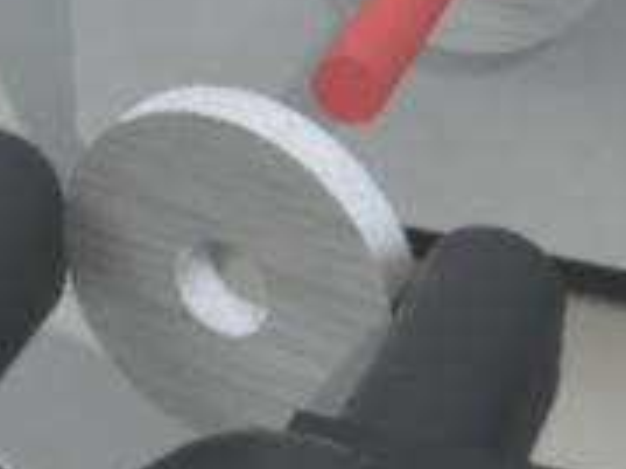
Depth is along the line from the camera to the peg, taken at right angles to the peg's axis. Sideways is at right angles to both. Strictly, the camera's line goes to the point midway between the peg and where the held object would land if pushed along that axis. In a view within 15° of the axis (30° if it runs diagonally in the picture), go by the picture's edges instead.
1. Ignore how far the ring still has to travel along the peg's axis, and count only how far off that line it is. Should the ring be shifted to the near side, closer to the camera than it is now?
Yes

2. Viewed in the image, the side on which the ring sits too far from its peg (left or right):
Right

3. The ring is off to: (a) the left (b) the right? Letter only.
b

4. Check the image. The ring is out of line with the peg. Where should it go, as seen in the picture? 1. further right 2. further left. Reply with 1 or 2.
2

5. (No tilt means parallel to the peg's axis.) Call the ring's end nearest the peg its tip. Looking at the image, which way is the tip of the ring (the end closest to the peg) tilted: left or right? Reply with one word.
right

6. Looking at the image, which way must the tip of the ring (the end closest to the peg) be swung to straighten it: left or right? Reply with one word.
left
